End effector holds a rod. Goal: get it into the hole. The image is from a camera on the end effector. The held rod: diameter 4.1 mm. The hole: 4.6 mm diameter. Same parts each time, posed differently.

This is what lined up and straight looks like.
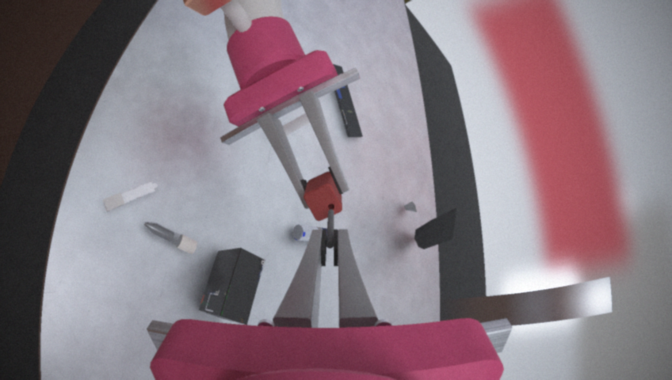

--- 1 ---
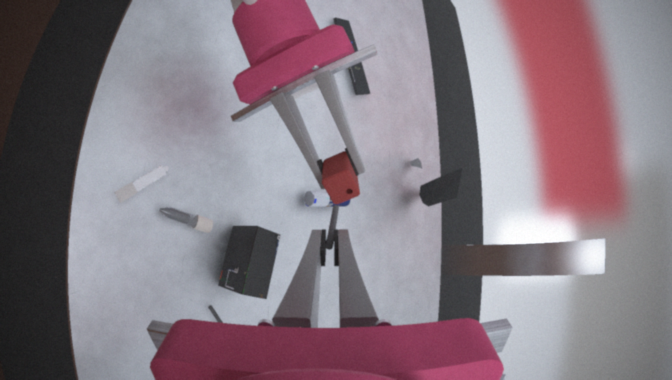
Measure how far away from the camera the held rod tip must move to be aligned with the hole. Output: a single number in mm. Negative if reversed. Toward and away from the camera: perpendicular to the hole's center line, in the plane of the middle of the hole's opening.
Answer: -1.7
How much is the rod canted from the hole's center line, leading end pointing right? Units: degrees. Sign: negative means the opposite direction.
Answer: 5
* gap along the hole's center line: 16.6 mm

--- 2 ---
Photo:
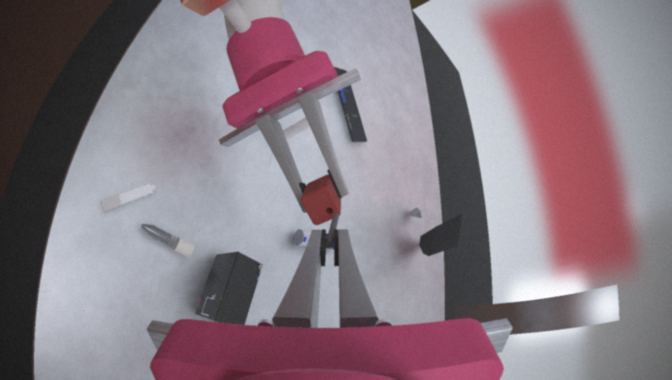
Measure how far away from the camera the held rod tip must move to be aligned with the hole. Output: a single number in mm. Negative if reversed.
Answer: -2.0
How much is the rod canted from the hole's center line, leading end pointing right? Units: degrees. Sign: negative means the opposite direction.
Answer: 4
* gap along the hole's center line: 2.6 mm

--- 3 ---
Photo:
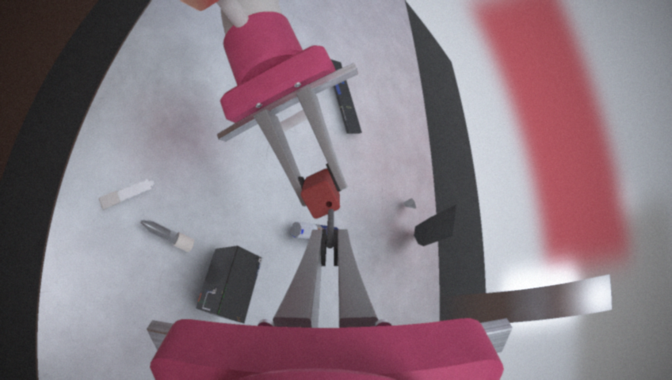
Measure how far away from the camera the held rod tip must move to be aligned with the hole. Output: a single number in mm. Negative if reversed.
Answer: -2.1
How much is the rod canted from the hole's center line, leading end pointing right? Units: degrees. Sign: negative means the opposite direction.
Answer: 0
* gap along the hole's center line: 7.0 mm

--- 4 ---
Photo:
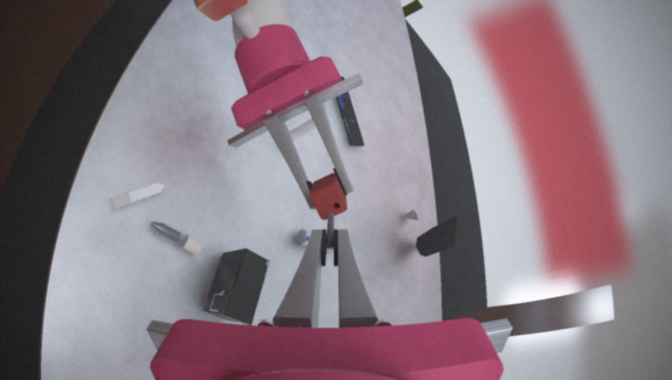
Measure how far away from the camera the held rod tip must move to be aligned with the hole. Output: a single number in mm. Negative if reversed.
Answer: -1.0
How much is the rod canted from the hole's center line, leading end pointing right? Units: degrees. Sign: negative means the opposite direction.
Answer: 0
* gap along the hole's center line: 14.9 mm

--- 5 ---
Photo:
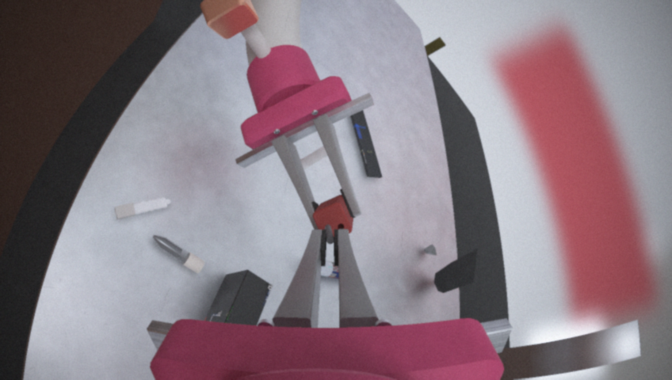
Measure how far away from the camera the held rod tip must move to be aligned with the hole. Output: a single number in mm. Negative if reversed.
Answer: -3.0
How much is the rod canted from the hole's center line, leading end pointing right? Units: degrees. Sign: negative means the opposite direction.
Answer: -6
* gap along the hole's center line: 0.5 mm

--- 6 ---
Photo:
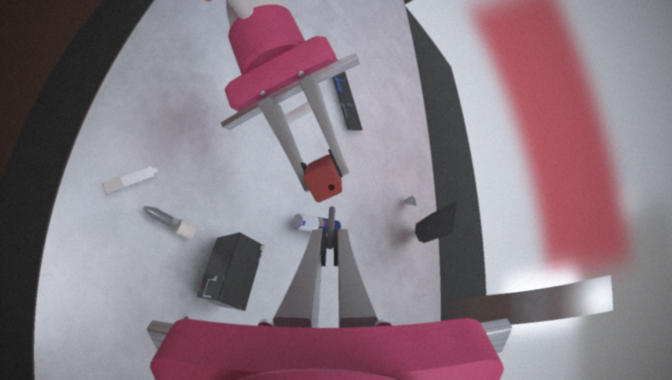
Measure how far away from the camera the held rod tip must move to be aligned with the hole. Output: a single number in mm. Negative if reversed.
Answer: -10.4
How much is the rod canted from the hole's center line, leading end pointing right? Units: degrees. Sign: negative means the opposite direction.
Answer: 1
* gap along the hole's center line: 13.2 mm

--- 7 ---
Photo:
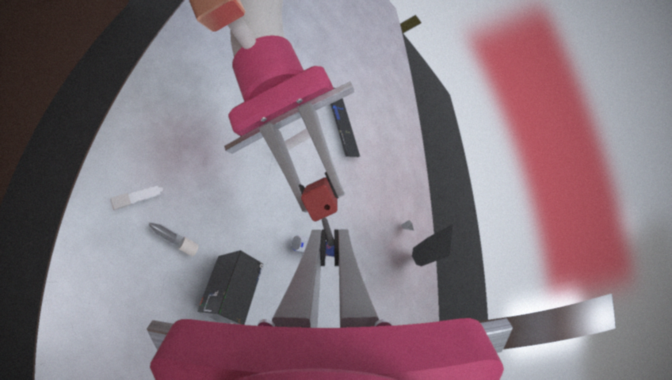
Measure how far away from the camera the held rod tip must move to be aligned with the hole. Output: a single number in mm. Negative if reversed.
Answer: -2.8
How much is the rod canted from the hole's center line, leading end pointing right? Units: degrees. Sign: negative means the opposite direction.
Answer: -6
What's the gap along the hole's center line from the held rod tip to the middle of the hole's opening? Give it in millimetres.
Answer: Unclear at this size: probably 11 to 34 mm. A closer look would settle it.
